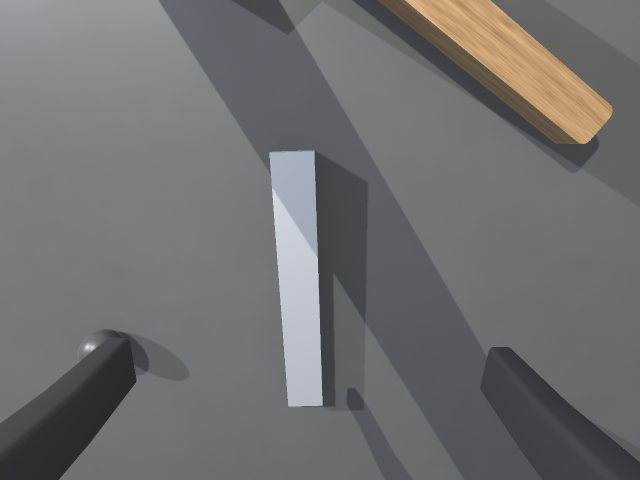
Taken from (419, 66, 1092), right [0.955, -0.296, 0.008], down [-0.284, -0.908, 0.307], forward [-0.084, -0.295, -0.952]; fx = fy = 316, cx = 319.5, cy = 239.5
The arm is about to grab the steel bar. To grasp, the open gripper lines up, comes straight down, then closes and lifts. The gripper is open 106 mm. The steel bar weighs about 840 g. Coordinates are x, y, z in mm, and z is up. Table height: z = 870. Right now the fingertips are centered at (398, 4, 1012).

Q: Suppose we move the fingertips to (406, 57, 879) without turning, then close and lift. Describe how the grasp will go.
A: It swings in the fingers, since they grip too far from its center of mass.
